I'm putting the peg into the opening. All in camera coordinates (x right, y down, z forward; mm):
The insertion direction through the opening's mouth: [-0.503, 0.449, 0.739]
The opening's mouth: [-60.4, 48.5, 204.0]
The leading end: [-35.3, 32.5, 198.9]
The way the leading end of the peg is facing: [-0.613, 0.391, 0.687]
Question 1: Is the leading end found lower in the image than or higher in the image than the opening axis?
Higher

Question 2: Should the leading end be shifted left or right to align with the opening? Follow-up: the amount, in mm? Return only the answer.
Left, 15 mm

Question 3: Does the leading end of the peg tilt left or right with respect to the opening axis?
Left

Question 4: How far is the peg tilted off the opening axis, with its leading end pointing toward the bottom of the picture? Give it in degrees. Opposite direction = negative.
-1
